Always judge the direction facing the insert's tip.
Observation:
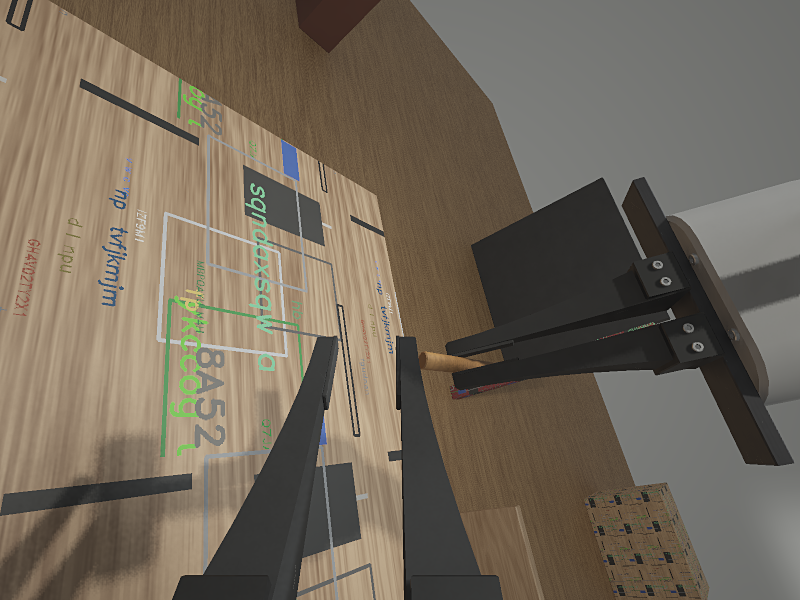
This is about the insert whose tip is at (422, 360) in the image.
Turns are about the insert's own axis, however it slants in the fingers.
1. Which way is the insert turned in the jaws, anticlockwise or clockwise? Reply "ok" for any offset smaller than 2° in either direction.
Clockwise
